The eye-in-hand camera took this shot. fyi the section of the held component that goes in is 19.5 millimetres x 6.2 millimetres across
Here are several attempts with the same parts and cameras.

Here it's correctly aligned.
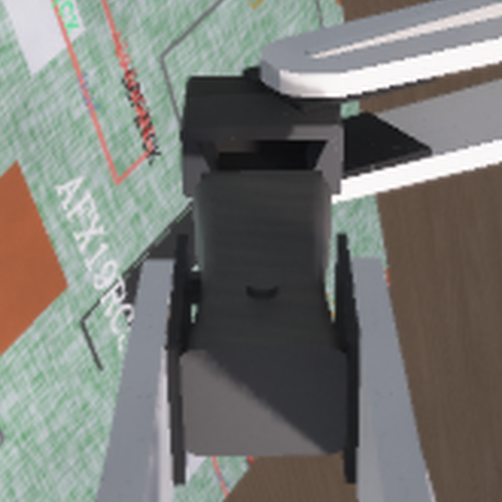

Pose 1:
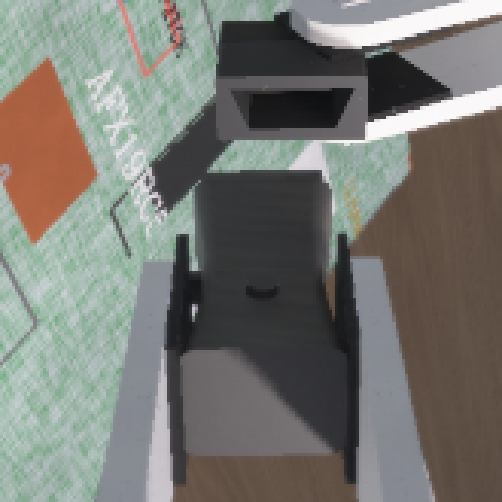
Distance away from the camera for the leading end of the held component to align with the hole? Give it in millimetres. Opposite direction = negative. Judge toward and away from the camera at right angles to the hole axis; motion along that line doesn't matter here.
0.8
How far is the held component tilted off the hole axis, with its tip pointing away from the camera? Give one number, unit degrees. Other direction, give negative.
6
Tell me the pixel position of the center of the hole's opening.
(291, 109)
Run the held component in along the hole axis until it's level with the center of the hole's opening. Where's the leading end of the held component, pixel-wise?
(264, 104)
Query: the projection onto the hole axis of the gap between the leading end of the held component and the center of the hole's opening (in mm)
28.0 mm

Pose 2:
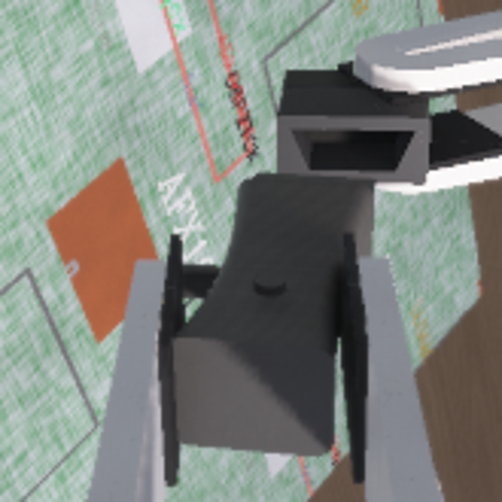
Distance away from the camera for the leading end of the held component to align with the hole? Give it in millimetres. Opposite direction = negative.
2.8
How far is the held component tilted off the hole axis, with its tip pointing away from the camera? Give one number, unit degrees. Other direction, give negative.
0
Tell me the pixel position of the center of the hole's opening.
(352, 150)
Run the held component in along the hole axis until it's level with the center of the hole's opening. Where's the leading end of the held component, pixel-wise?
(322, 134)
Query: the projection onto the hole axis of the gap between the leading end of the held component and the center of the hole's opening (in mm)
23.9 mm
